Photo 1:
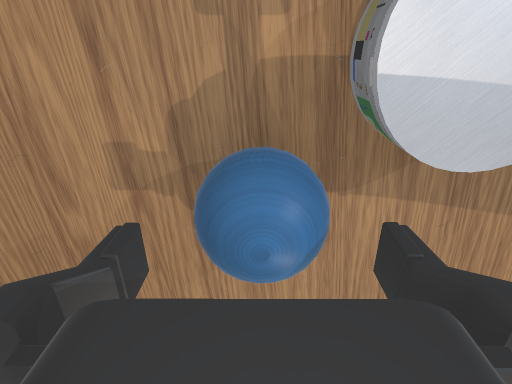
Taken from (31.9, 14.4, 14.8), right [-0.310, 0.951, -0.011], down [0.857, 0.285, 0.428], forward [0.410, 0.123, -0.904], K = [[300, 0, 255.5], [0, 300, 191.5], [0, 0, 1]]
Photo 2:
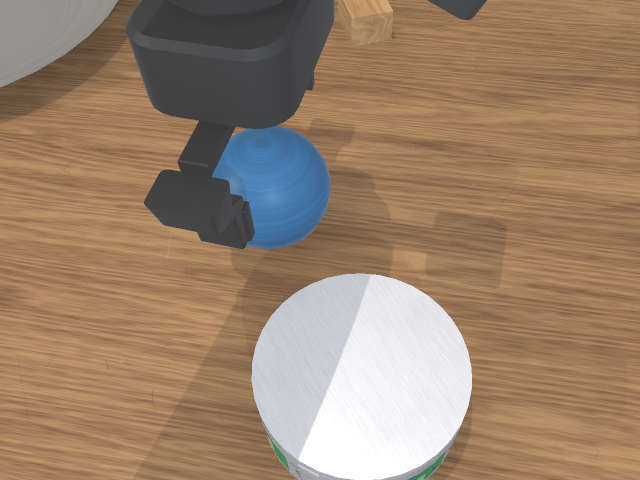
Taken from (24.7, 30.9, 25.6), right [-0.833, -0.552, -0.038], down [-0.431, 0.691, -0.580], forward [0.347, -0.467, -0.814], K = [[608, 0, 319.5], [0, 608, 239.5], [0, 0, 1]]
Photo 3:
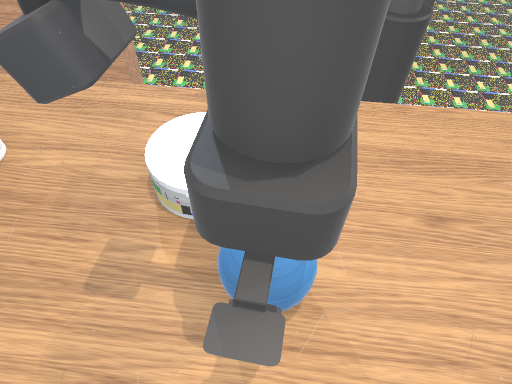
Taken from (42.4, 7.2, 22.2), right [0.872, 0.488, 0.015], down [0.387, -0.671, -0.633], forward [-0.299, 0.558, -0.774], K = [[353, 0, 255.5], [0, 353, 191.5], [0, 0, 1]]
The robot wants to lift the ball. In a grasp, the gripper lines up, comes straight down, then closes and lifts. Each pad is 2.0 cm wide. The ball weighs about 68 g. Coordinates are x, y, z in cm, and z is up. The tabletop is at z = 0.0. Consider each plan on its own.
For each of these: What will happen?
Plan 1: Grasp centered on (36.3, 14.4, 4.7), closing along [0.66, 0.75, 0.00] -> A finger hits the ball on the way in.
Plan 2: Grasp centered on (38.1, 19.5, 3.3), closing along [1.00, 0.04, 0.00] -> A finger hits the can on the way in.
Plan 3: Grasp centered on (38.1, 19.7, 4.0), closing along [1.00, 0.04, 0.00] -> It slips out as the fingers close.
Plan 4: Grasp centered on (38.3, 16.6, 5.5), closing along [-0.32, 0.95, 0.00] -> It slips out of the fingers as they lift.
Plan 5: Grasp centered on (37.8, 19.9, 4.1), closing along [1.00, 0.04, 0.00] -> It slips out as the fingers close.
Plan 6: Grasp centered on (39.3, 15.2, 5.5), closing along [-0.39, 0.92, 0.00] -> It slips out as the fingers close.
